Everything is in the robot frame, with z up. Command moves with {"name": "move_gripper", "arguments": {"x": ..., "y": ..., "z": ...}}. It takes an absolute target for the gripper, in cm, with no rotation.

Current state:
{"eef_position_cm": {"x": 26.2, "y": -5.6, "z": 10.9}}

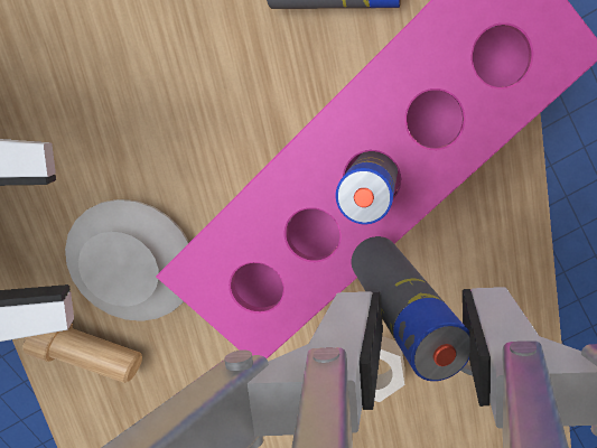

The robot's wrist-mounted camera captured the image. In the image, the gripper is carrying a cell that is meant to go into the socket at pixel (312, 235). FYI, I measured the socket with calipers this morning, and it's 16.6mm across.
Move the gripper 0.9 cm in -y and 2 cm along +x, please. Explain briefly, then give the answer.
Now at {"x": 26.2, "y": -5.6, "z": 10.9}
Move by {"x": 2.0, "y": -0.9, "z": 0.0}
x: 26.2 + 2.0 = 28.2
y: -5.6 - 0.9 = -6.5
z: 10.9 + 0.0 = 10.9
Final answer: {"name": "move_gripper", "arguments": {"x": 28.2, "y": -6.5, "z": 10.9}}
